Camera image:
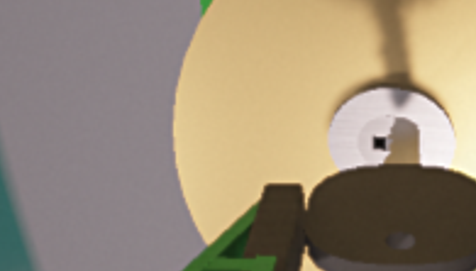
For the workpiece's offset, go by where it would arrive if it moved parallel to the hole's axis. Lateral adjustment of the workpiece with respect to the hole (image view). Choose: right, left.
Left
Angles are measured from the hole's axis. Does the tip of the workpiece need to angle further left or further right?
Further right
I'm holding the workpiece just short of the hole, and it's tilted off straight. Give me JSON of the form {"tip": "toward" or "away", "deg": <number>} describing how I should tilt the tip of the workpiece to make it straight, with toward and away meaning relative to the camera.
{"tip": "toward", "deg": 7.2}
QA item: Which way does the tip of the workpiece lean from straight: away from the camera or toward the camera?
The tip leans 7.2° away from the camera.
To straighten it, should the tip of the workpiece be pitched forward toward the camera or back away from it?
The tip should be pitched forward toward the camera.
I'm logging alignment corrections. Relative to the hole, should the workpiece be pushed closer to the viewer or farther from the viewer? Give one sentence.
It should be pushed farther from the viewer.
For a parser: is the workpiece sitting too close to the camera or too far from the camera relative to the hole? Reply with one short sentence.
It is too close to the camera.
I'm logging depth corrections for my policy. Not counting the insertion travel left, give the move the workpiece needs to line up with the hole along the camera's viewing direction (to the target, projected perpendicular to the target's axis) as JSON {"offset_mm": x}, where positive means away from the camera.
{"offset_mm": 6.3}
